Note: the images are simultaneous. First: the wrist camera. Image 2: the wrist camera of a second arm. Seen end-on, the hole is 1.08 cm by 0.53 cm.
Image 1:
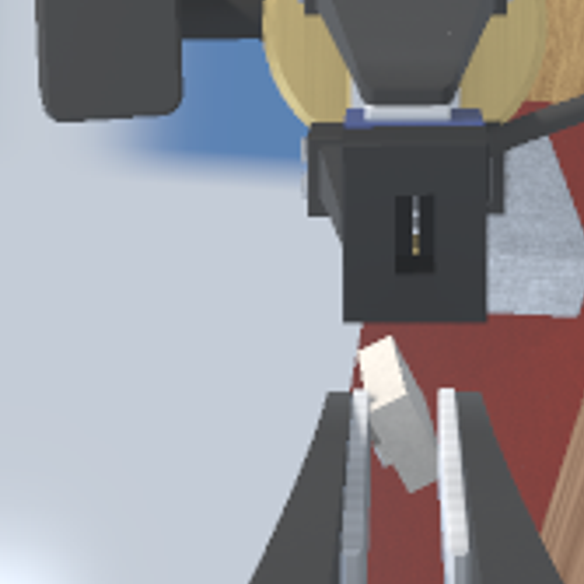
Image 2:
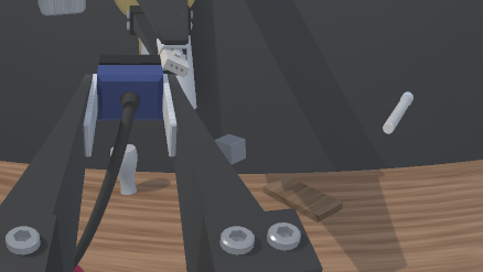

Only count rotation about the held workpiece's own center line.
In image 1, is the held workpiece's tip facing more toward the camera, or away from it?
Away
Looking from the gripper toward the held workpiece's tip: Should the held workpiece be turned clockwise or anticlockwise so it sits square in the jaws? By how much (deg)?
25.6° clockwise
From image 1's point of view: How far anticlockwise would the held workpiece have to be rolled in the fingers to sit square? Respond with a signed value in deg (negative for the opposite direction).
-25.6
